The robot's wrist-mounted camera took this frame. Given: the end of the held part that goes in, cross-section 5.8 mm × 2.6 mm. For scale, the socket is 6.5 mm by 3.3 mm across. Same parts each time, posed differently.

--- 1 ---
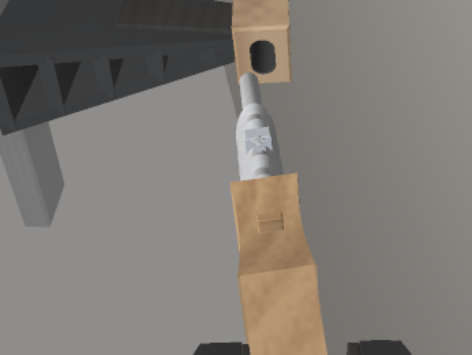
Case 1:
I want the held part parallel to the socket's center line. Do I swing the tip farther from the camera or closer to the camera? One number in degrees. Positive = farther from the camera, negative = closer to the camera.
-9
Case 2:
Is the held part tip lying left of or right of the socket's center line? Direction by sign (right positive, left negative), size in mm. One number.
-1.8
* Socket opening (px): x=262, y=57

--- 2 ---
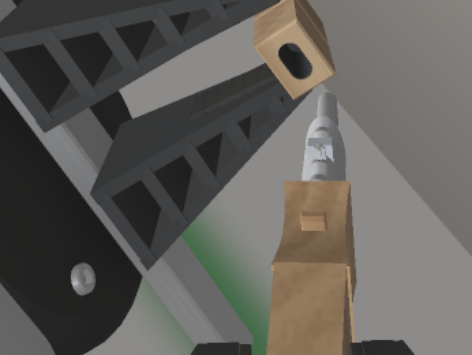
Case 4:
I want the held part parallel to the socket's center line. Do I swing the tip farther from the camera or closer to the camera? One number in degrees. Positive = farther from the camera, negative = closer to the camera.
4
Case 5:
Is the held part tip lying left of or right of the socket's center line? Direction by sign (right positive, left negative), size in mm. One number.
3.6
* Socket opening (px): x=295, y=61

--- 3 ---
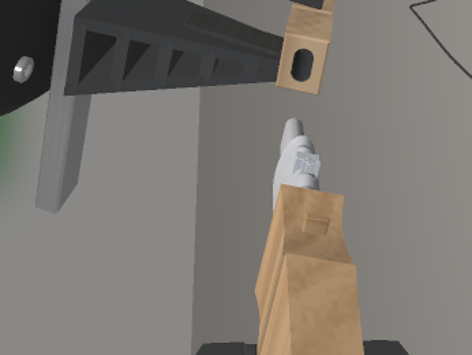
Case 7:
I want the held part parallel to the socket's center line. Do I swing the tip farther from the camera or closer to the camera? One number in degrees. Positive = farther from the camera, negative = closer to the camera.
-8
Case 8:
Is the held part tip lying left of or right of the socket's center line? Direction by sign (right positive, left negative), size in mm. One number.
0.3
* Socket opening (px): x=302, y=65

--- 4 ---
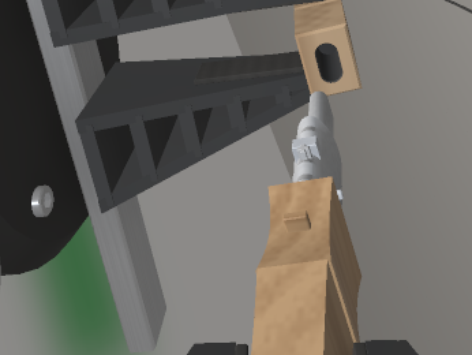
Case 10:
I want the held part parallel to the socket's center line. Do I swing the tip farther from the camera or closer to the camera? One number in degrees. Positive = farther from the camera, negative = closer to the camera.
5
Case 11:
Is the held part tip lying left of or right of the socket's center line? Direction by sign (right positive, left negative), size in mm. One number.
-1.8
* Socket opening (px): x=328, y=63

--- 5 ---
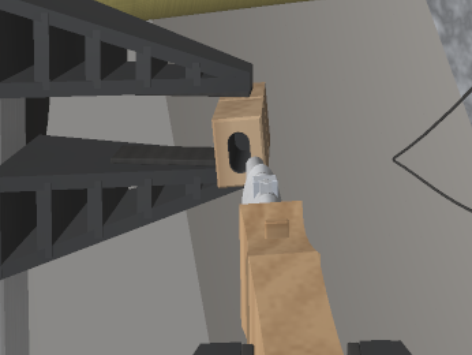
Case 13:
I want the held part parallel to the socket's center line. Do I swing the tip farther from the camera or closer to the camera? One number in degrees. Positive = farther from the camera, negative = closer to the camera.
1
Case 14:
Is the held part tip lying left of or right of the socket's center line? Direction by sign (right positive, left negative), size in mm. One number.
2.9
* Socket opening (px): x=239, y=152

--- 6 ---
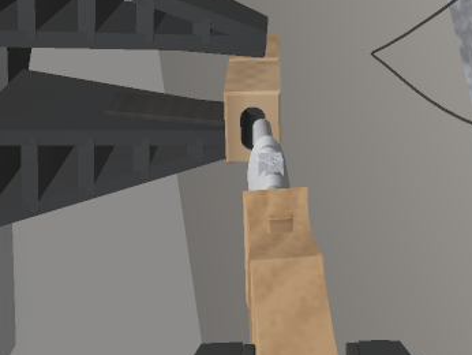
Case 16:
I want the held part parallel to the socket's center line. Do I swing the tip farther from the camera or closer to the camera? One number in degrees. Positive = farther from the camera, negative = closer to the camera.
-1
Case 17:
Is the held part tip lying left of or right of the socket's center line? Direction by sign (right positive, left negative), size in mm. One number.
1.3
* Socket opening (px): x=253, y=128

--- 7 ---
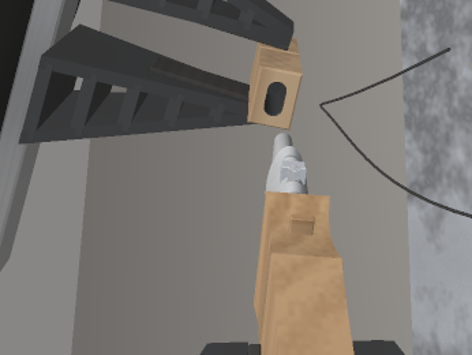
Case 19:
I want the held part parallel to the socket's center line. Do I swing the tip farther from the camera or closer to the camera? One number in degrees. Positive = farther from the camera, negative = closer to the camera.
0
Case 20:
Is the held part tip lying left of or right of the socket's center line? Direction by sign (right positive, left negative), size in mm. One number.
0.6
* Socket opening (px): x=275, y=99

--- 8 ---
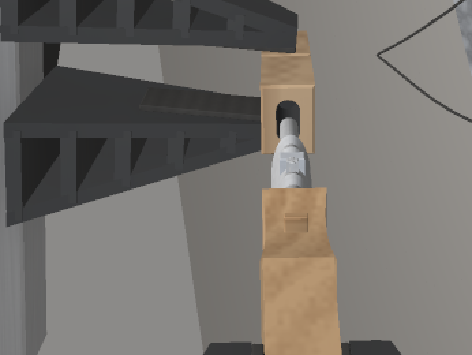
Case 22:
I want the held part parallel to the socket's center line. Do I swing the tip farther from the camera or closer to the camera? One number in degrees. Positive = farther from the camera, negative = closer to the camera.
0
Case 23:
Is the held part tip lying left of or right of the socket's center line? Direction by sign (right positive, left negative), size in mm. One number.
0.0
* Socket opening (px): x=288, y=121
